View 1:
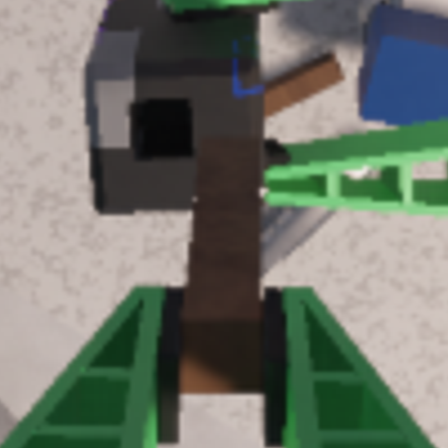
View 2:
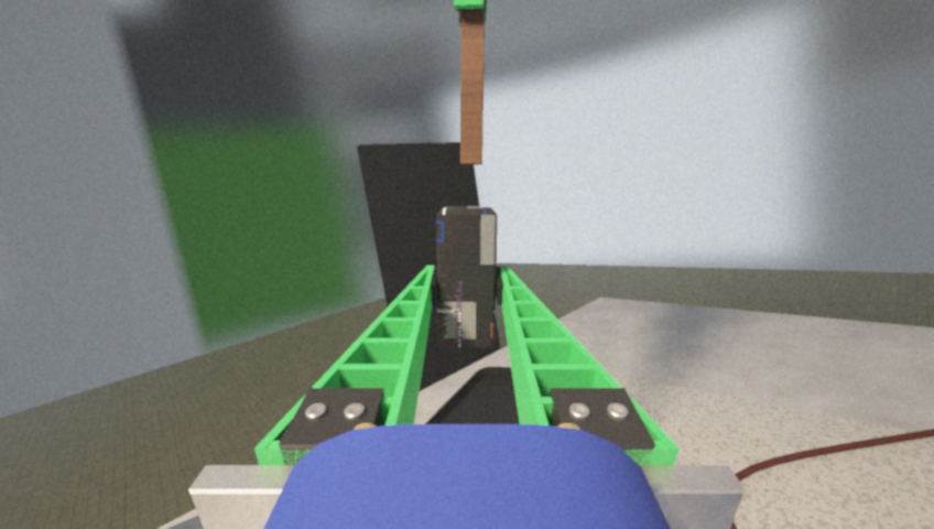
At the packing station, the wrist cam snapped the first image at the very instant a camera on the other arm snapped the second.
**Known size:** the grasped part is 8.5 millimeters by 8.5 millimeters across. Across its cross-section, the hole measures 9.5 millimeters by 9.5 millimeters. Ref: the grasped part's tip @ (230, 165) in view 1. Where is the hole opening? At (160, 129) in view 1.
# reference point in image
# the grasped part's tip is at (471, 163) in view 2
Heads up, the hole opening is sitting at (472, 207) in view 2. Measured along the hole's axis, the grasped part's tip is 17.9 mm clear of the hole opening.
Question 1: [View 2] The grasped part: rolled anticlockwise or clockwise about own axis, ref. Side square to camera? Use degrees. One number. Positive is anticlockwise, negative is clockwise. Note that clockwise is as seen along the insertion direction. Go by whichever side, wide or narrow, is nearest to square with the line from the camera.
-3

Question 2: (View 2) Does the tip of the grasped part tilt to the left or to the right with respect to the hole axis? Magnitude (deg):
0°

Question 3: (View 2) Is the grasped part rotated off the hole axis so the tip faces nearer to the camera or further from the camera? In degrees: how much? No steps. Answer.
1° nearer

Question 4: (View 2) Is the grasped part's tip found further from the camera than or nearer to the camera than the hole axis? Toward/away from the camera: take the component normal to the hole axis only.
nearer

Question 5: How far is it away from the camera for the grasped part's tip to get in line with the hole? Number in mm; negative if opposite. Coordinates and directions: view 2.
10.7

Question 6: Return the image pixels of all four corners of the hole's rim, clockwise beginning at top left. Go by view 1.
(127, 100), (190, 98), (193, 157), (131, 160)

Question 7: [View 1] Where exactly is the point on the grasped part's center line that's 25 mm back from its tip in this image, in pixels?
(227, 227)

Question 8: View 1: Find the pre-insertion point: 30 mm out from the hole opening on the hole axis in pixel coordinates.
(150, 194)

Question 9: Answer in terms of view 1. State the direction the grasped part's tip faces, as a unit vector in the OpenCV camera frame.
[0.01, -0.37, 0.93]

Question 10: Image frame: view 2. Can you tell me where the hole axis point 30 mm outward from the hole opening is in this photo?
(473, 136)

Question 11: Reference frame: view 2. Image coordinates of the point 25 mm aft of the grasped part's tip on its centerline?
(472, 98)

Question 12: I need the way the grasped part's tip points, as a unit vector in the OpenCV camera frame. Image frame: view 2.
[-0.01, 0.98, 0.17]

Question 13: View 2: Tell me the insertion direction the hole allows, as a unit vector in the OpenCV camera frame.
[-0.01, 0.98, 0.18]

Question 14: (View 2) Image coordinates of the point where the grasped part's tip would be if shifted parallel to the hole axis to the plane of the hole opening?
(471, 208)

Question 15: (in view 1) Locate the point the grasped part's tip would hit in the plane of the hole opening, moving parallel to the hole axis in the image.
(230, 129)

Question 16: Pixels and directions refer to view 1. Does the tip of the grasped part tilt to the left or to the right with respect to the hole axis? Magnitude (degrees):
1° right
